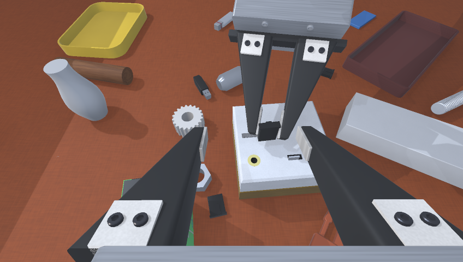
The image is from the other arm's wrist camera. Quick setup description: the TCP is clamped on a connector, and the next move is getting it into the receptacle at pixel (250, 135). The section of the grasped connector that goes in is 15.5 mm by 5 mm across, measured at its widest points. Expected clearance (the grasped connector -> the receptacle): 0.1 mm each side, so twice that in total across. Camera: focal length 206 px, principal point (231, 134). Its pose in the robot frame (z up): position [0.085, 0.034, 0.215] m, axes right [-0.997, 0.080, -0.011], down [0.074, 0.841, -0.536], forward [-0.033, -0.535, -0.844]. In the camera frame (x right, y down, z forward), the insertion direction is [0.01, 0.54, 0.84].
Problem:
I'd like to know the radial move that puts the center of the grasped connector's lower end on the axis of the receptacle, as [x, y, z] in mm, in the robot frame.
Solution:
[12.5, -10.3, 0.0]
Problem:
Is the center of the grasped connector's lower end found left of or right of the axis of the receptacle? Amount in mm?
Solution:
15.0 mm right
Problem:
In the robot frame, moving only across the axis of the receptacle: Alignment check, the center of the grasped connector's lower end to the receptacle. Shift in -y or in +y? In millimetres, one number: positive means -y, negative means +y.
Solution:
10.3
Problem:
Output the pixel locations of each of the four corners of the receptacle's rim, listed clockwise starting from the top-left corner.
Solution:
(241, 133), (258, 132), (258, 136), (242, 138)
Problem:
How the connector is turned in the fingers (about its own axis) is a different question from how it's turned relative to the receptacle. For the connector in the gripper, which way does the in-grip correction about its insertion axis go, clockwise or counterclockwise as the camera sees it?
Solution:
clockwise
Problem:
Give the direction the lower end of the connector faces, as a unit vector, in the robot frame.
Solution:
[0.00, 0.00, -1.00]
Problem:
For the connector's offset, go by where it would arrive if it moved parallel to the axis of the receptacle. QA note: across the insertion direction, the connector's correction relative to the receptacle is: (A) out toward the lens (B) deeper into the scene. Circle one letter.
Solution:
B
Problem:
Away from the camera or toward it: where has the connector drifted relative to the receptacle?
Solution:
Toward it
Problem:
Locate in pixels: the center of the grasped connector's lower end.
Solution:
(266, 138)
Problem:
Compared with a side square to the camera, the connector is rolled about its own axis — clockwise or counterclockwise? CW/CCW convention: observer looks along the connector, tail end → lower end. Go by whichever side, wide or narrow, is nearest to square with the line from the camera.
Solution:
Counterclockwise
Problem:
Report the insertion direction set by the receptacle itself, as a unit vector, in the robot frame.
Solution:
[0.00, 0.00, -1.00]
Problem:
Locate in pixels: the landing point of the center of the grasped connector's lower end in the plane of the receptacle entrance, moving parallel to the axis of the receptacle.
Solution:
(265, 143)
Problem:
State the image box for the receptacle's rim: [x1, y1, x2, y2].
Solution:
[241, 132, 258, 138]
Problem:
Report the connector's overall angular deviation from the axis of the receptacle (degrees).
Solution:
0
